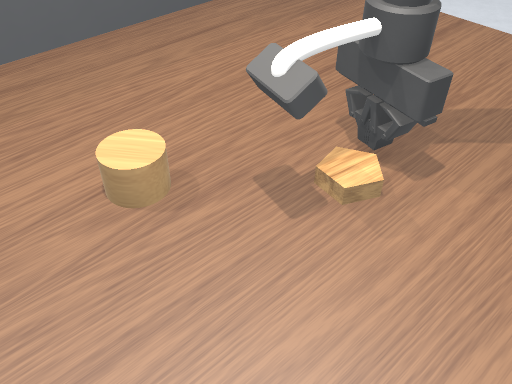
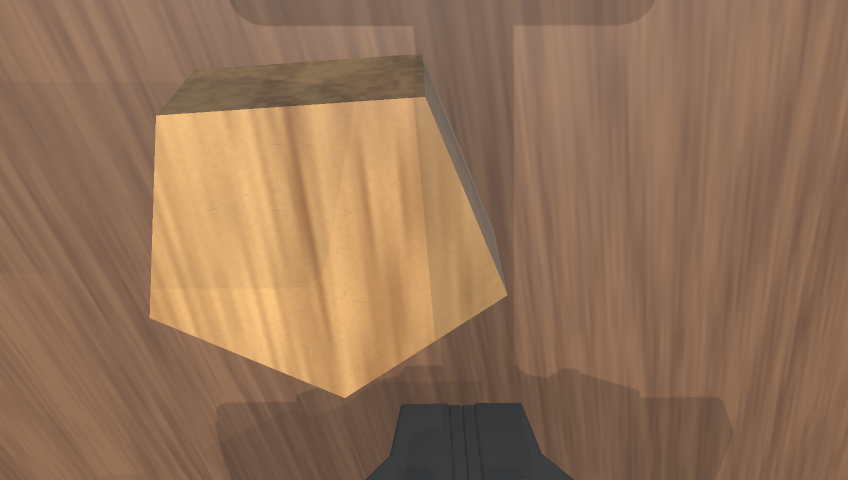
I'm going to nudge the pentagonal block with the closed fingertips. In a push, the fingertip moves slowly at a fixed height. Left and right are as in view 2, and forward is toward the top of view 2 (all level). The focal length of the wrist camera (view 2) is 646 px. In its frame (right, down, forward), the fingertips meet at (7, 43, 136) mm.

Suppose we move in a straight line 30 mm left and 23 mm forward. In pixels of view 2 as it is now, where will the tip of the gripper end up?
(307, 365)

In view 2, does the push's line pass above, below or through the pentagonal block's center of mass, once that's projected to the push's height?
Below it

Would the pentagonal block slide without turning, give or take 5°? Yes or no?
No
